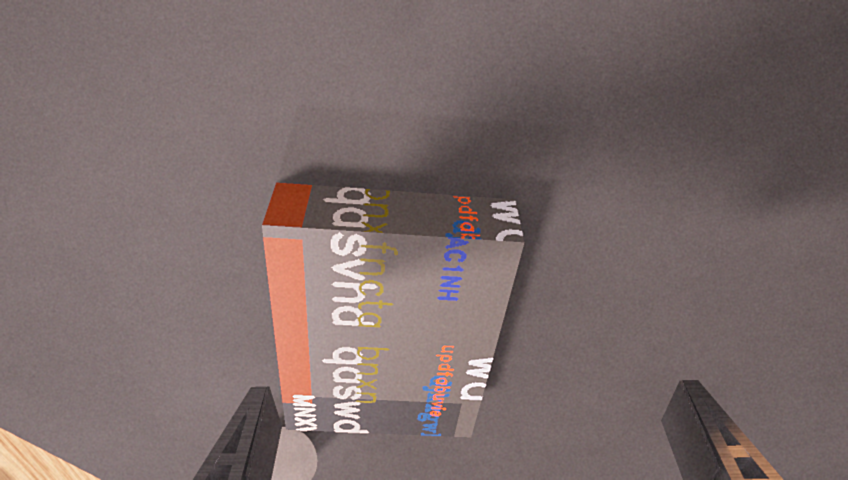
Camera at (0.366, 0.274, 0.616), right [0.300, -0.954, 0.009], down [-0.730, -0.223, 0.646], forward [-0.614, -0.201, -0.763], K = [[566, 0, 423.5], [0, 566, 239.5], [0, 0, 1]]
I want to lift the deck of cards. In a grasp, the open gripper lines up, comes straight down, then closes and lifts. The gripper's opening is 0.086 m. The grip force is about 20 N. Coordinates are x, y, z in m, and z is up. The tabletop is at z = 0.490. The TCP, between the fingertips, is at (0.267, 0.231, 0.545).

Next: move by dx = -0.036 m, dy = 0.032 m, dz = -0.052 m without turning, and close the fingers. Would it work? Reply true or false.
false

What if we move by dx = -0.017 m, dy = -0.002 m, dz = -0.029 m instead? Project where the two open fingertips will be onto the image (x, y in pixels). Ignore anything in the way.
(295, 351) and (606, 346)

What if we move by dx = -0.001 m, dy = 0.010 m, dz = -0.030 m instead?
(259, 299) and (593, 294)

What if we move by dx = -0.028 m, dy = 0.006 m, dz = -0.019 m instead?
(251, 400) and (567, 395)
